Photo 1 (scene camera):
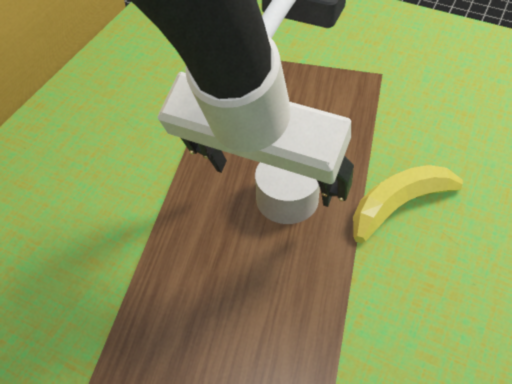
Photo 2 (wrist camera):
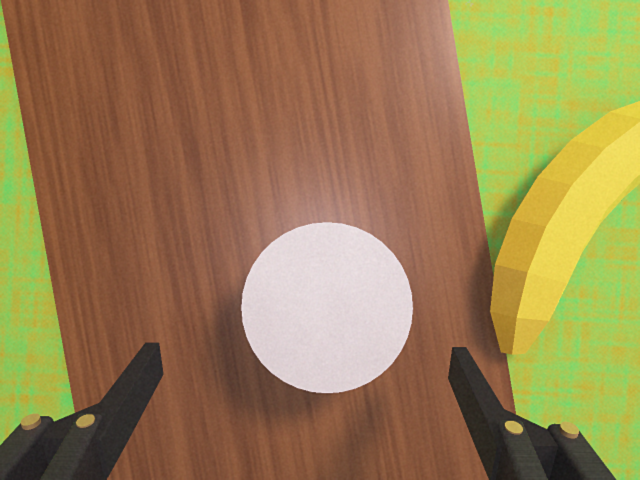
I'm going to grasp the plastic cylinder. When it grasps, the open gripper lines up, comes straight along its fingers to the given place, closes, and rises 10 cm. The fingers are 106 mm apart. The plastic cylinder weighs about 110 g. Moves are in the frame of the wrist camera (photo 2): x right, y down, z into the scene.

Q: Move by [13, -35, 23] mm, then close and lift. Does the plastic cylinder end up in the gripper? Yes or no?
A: Yes
